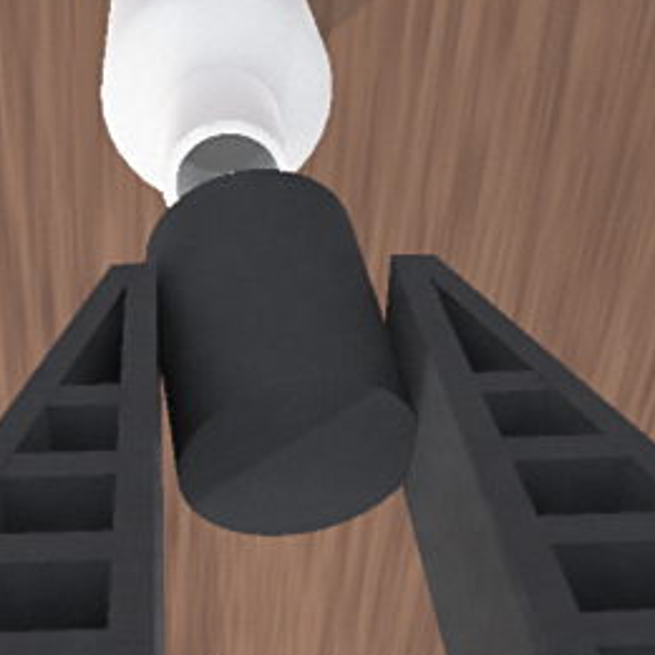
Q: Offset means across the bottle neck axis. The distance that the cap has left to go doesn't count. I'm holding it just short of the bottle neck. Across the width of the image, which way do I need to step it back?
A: To the left.
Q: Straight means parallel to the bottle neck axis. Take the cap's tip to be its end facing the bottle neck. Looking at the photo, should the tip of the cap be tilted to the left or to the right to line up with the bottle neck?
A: To the right.
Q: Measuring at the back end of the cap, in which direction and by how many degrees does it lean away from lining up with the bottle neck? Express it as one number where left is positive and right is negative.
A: -4°
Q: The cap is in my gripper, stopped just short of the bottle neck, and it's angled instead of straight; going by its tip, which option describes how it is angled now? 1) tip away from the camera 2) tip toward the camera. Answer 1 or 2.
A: 2
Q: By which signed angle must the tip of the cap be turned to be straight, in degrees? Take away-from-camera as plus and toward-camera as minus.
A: +14°
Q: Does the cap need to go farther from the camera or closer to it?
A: Farther from the camera, by 2.4 mm.
